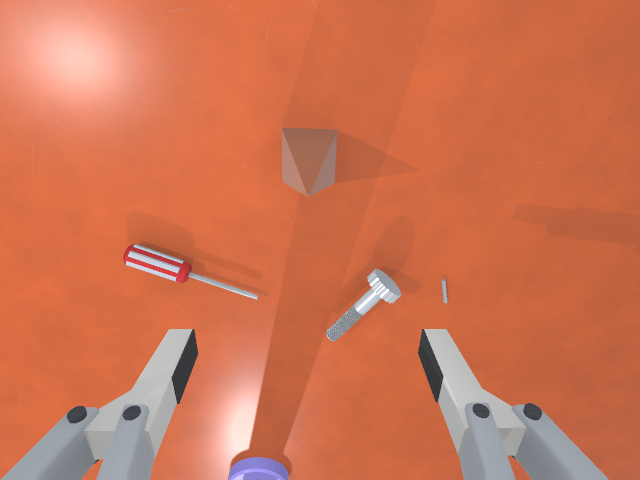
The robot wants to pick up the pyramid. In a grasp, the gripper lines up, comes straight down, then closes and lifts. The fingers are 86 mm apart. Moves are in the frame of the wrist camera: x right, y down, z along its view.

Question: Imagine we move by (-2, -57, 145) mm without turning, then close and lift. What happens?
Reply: The fingers miss it, and close on air.

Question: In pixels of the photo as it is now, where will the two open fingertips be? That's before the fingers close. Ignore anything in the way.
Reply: (256, 216) and (367, 217)
